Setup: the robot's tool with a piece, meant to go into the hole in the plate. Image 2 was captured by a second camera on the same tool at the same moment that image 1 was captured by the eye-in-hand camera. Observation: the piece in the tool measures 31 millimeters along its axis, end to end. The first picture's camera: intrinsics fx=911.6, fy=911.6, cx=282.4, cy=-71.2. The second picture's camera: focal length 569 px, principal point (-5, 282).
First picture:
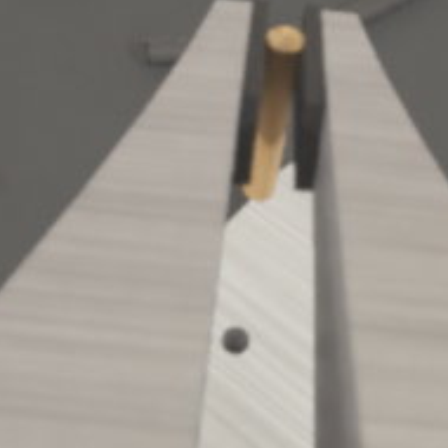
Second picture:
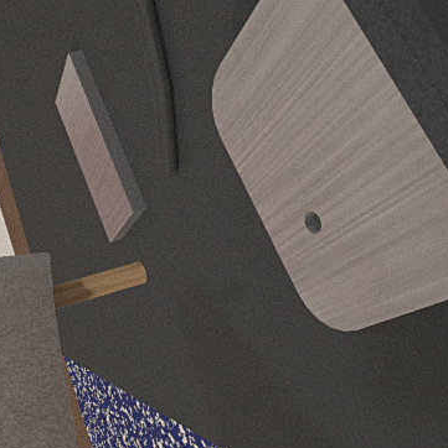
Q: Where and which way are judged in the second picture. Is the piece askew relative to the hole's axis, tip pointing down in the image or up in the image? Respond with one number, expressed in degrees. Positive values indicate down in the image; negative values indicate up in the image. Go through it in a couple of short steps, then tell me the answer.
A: Tip at (141, 272)
10 mm back along its center line: (98, 285)
If it were straight, that would be at (98, 285)
The difference has a component of 0.5 px up in the image
At about 4.69 px/mm, that's 0.5 / 4.69 = 0.1 mm
Its rear end leans asin(0.1 / 10) = 1° that way, so its tip points down in the image
So: 1

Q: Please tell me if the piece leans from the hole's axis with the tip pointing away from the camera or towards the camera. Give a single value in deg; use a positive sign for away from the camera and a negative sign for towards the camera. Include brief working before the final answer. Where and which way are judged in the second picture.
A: If it were straight, the piece would be seen about 69° from end-on
It's seen about 68° from end-on
Its rear end leans 69 - 68 = 1° towards the camera, so its tip points away from the camera
So: 1
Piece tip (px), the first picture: (259, 188)
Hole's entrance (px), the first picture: (235, 340)
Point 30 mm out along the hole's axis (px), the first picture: (251, 237)
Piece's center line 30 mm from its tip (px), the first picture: (285, 43)
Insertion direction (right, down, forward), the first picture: [-0.11, 0.80, 0.59]
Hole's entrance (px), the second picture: (312, 222)
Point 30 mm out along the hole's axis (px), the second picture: (190, 260)
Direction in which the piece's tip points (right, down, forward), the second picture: [0.95, -0.27, 0.13]
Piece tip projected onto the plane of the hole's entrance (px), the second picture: (310, 220)
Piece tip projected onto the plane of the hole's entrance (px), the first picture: (236, 335)
